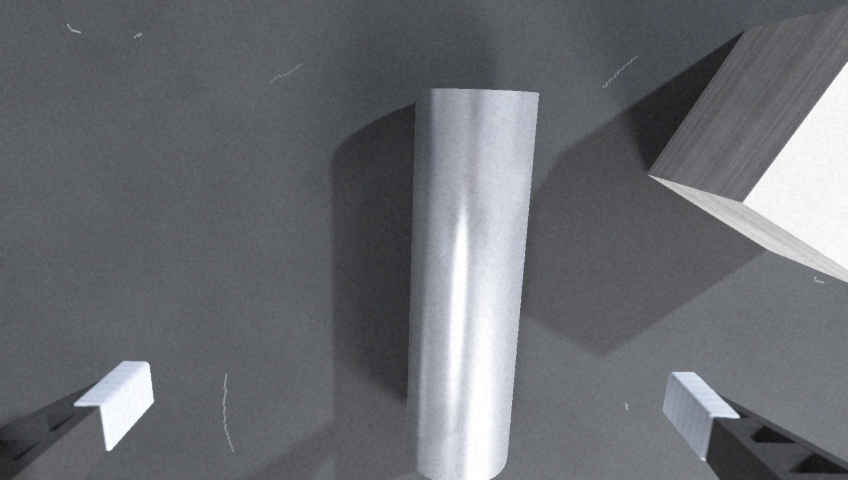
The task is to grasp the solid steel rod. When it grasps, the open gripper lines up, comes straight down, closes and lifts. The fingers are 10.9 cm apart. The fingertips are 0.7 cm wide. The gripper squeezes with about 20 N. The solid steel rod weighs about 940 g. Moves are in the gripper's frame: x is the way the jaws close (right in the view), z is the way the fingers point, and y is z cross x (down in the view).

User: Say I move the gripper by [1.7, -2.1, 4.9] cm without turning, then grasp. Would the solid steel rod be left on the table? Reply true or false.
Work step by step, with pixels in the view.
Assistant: Open fingertips: [288, 233] and [655, 242]
Their height above the table: 2.7 cm
Way in: clear.
The fingers overlap it by 0.9 cm from their tips.
They meet a corner or a slope.
That's too steep for friction to hold.
Answer: true
